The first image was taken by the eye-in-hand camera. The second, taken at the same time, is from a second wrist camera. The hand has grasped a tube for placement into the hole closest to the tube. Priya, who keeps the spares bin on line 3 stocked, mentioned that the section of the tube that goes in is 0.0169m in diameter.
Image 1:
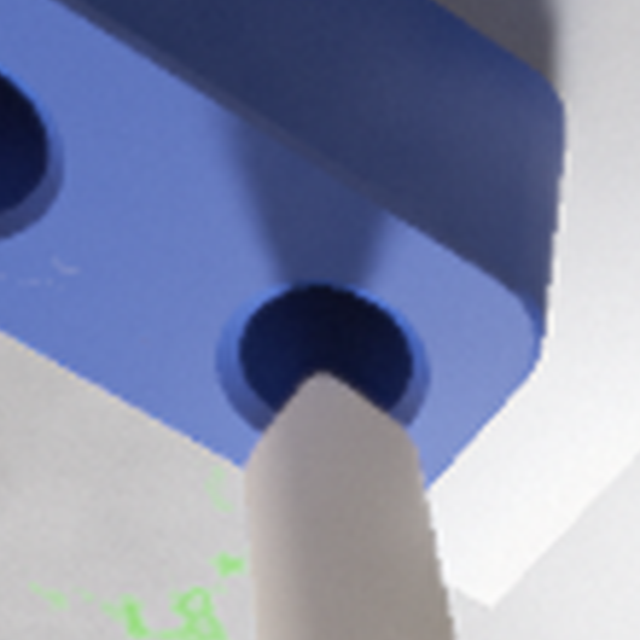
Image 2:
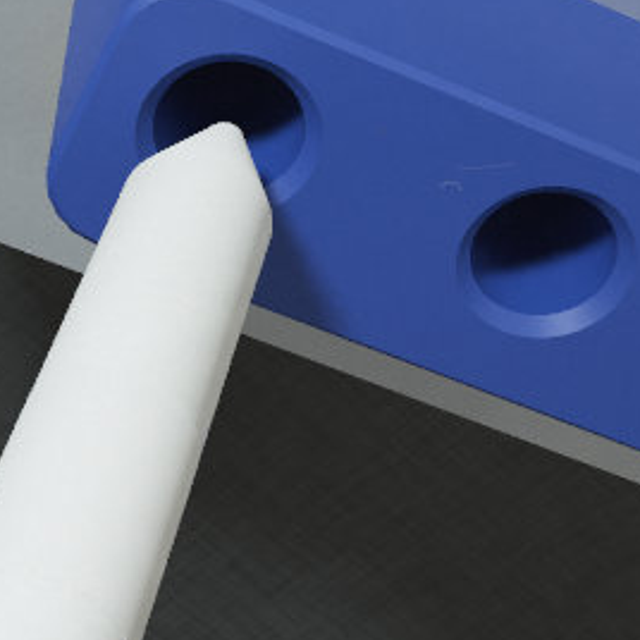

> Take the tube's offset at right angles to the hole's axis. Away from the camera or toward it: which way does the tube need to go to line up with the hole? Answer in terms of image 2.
away
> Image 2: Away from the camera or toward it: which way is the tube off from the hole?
toward
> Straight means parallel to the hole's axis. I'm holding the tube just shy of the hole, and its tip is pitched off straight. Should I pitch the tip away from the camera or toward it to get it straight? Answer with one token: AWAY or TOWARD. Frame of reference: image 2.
AWAY
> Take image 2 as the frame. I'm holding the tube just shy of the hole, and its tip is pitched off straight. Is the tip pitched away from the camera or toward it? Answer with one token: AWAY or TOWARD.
TOWARD
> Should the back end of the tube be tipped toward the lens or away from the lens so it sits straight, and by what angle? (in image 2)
Toward the lens, 4°
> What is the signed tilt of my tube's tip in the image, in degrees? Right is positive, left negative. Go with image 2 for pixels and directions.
12°
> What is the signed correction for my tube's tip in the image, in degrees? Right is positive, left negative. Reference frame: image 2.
-12°
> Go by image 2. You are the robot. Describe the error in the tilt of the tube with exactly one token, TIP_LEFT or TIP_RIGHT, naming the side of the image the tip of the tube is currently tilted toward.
TIP_RIGHT
